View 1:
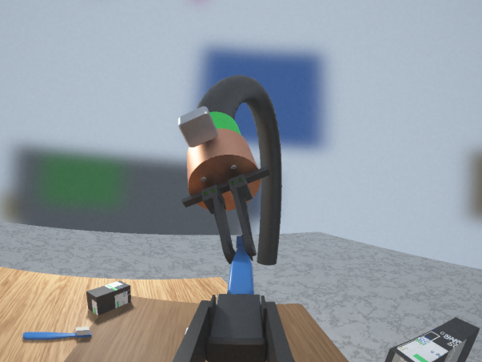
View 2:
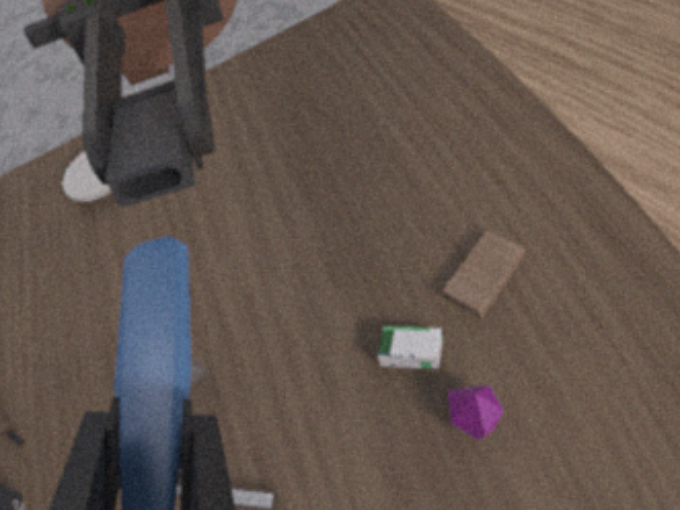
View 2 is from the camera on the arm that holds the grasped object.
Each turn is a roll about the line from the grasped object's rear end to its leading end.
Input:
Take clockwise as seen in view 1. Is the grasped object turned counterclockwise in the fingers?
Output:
No
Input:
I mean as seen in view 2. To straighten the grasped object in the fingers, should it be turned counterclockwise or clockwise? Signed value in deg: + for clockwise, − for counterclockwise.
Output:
19.6
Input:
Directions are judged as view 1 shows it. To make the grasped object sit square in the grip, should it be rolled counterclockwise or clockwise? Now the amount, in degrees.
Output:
Counterclockwise, 19.6°
